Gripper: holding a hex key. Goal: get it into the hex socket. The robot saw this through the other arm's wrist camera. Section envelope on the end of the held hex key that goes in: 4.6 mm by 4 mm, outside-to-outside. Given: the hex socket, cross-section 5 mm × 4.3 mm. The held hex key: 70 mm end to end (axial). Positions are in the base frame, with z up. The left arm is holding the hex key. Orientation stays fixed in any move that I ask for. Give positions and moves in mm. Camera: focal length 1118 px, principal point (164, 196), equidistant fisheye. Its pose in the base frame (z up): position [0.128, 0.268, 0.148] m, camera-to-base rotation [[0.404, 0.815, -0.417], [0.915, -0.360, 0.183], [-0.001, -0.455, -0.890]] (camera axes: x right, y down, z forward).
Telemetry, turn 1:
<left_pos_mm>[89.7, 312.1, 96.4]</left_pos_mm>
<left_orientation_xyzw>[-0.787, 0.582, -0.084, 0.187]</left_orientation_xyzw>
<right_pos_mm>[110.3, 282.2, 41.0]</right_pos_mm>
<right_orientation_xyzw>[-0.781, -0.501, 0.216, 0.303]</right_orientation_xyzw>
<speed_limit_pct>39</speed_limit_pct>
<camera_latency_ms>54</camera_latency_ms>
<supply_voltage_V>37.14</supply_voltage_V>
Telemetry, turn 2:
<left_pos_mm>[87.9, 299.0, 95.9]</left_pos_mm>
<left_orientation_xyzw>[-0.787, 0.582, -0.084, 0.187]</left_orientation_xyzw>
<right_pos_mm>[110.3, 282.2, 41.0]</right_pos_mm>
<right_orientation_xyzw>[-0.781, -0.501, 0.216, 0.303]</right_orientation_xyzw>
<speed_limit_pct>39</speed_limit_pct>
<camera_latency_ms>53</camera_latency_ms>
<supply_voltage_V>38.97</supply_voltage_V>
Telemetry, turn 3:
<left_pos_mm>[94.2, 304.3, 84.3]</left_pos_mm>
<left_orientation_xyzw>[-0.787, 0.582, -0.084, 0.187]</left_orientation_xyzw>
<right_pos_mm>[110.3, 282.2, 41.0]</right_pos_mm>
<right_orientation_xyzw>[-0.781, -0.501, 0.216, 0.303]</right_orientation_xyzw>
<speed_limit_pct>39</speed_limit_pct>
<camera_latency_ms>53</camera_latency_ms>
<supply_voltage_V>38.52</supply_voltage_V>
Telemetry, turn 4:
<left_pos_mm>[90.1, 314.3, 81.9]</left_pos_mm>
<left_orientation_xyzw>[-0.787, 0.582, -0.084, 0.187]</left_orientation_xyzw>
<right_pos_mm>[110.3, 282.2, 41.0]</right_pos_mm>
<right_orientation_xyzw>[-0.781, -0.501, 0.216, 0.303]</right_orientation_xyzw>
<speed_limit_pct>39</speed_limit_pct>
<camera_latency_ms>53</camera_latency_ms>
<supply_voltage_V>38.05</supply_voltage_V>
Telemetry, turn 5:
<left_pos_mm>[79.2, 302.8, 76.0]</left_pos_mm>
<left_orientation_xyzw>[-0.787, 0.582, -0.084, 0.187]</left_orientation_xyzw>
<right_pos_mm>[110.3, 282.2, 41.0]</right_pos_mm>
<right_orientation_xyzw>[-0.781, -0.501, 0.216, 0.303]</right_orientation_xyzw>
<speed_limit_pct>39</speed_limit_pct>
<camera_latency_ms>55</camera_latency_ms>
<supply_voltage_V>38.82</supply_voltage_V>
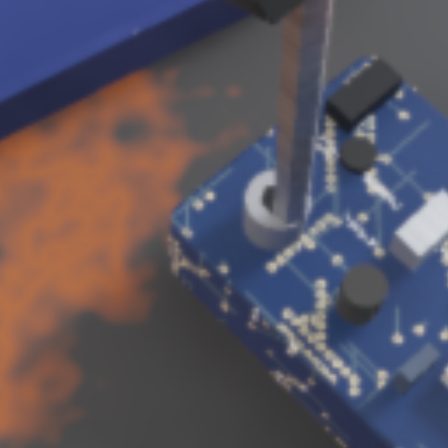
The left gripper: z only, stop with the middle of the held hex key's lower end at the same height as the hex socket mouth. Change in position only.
[0.0, 0.0, -1.5]
